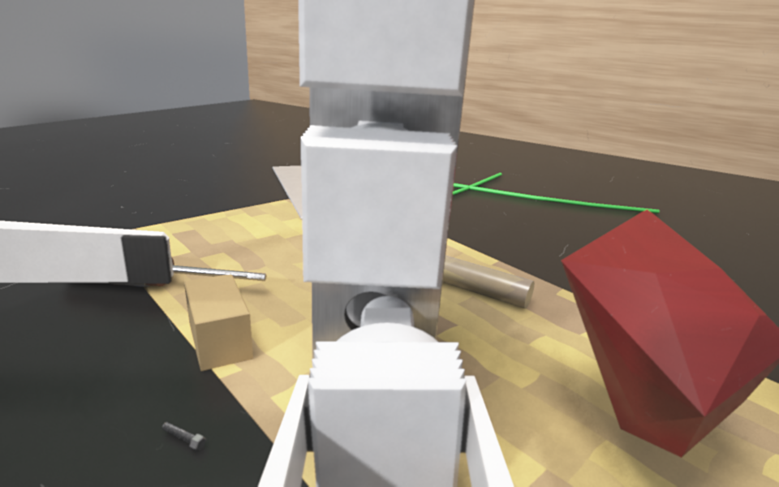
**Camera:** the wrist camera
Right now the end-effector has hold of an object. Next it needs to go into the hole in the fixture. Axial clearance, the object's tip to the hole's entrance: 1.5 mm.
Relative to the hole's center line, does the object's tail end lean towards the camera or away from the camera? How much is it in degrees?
0.0°
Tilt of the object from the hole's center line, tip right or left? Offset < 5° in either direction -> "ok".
ok
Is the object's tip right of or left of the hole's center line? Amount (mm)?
right, 6.2 mm
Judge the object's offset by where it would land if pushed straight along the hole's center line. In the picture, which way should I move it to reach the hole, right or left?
left
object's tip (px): [387, 317]
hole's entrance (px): [371, 315]
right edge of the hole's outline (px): [397, 316]
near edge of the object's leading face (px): [388, 296]
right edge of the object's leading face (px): [411, 318]
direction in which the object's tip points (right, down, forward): [0.00, -0.41, 0.91]
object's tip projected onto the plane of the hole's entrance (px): [387, 315]
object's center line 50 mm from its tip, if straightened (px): [386, 409]
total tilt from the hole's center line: 0.0°
